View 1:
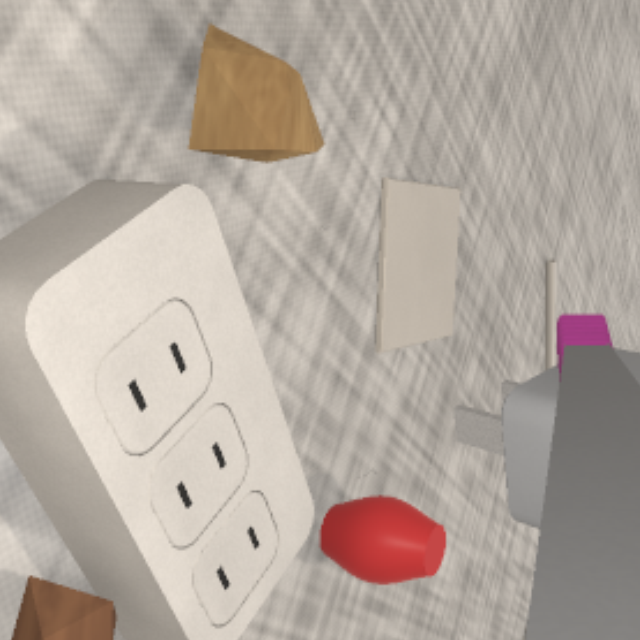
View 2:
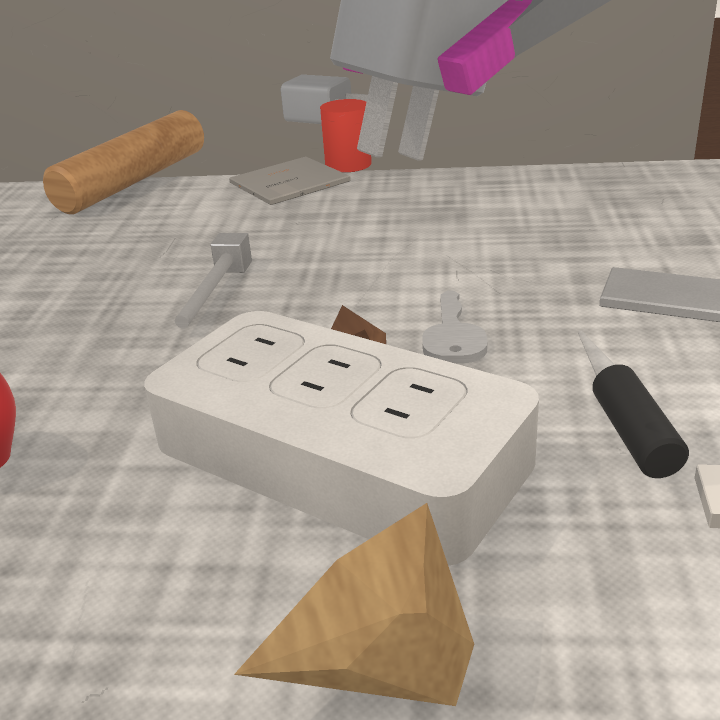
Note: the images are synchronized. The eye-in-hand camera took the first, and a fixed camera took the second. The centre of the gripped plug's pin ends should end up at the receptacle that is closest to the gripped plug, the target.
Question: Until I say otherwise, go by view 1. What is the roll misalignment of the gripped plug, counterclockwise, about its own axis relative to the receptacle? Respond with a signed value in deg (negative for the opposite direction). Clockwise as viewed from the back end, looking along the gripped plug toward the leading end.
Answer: -15
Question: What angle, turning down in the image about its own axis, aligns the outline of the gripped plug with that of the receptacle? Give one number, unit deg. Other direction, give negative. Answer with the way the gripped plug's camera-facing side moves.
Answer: 15
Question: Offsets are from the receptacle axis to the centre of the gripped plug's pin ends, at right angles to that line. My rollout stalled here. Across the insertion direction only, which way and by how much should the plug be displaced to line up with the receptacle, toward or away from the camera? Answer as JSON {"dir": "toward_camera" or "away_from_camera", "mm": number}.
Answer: {"dir": "toward_camera", "mm": 3}
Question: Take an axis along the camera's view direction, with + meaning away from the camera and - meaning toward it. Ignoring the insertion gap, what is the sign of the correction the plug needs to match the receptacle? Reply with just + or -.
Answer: -
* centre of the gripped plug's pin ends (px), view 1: (480, 409)
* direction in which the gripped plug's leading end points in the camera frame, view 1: [-0.78, -0.20, 0.59]
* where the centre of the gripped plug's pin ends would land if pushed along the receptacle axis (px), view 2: (401, 408)
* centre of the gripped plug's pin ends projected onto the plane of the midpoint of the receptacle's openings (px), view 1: (170, 364)
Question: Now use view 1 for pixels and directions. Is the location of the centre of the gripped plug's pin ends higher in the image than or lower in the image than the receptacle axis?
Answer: higher
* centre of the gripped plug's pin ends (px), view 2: (390, 155)
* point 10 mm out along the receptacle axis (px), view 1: (200, 382)
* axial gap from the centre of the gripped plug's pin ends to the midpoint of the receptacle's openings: 66 mm
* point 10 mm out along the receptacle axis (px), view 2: (408, 368)
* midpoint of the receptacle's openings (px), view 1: (158, 376)
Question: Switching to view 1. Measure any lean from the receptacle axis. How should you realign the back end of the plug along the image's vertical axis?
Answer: Tilt it up
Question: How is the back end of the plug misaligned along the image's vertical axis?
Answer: Tilted down
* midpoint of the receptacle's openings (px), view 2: (409, 400)
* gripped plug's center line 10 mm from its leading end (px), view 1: (526, 421)
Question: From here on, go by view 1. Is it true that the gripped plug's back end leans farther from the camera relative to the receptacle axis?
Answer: no
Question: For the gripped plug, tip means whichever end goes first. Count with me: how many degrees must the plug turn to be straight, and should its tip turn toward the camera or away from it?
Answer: 18 degrees, toward the camera.
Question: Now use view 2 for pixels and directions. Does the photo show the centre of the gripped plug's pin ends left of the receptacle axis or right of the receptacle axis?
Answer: left
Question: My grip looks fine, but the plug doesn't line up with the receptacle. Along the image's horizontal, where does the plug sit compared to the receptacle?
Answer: To the left of it.
